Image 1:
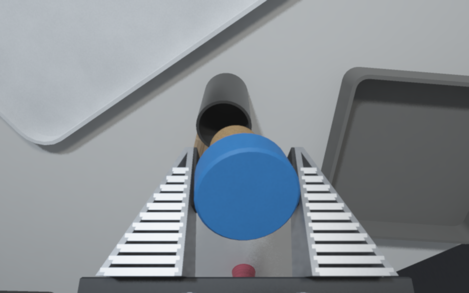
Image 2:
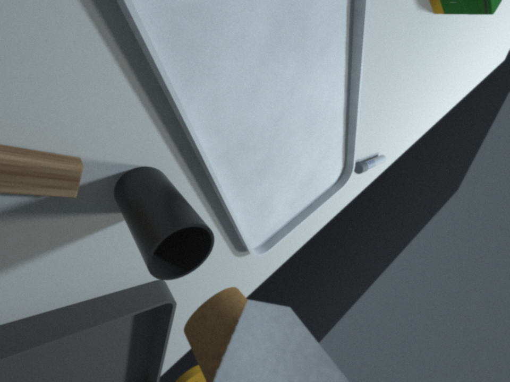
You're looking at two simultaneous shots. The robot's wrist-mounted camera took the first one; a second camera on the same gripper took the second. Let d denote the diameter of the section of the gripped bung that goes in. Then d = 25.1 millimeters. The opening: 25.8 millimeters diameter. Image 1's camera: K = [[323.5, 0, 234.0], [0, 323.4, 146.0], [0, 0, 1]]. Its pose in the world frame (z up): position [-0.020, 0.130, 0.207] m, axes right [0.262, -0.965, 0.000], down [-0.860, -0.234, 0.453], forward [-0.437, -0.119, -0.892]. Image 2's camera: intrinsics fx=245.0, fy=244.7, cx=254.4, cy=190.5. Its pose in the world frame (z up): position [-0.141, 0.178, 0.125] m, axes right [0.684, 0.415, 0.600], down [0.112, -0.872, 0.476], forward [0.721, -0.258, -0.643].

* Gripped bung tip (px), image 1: x=234, y=149
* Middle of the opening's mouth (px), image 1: x=223, y=127
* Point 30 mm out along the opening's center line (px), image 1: x=221, y=154
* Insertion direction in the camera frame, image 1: [0.00, -0.45, 0.89]
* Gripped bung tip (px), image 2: x=213, y=310
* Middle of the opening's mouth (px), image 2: x=183, y=252
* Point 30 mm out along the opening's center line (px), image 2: x=221, y=310
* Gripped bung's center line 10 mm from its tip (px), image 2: x=229, y=335
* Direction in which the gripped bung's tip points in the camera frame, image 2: [-0.63, -0.55, 0.54]
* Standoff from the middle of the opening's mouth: 25.8 mm
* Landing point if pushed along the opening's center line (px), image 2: x=183, y=262
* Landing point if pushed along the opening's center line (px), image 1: x=234, y=126
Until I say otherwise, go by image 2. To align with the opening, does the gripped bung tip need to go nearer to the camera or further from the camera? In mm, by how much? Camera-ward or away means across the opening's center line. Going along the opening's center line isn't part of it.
5.2 mm nearer
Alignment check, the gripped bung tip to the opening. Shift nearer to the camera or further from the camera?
Nearer
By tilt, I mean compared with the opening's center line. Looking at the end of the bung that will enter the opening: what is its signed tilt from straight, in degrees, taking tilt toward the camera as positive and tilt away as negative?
7°
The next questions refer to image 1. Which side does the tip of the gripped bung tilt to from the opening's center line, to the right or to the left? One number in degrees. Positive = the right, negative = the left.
-6
